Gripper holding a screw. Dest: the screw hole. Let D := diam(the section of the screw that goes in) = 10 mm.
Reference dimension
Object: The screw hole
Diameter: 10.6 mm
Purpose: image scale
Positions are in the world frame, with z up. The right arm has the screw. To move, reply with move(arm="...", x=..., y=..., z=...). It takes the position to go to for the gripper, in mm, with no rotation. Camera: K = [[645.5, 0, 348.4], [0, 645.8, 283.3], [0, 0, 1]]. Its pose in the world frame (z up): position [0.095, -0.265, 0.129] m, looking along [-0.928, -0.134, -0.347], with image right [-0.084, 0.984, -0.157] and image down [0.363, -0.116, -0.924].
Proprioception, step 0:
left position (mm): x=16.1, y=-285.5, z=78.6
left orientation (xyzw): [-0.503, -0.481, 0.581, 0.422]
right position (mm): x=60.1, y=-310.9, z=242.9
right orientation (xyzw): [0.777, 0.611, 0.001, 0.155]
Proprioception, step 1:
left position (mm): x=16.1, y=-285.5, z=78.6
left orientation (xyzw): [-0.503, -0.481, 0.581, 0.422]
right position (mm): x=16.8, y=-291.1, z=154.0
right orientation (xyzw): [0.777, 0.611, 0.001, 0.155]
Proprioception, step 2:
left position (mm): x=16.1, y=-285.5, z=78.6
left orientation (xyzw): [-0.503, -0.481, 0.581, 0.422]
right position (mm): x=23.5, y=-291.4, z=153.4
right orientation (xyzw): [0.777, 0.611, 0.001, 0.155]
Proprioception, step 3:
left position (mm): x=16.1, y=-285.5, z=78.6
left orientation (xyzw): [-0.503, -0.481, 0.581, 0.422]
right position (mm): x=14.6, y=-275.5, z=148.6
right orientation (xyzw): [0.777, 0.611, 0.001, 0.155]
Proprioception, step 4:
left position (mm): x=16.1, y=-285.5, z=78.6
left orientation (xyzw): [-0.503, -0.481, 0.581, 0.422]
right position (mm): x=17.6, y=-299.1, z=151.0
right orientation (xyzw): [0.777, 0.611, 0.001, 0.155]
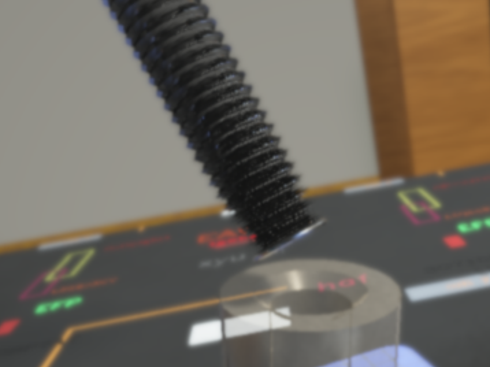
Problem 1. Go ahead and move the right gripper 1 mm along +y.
move(arm="right", x=17.6, y=-298.1, z=151.0)
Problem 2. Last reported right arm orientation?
[0.777, 0.611, 0.001, 0.155]
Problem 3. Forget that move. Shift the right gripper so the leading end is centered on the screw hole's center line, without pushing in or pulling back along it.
move(arm="right", x=12.5, y=-297.6, z=150.8)
